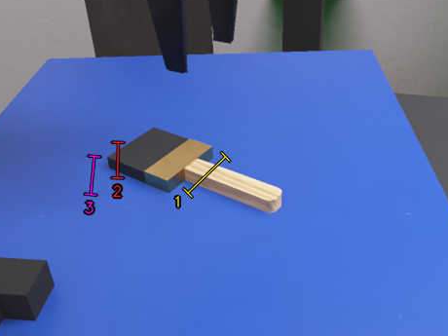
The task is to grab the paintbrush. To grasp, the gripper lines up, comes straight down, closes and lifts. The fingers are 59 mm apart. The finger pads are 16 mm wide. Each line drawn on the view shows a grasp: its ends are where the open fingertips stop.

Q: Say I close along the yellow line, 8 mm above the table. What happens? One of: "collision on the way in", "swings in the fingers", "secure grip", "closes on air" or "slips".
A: secure grip
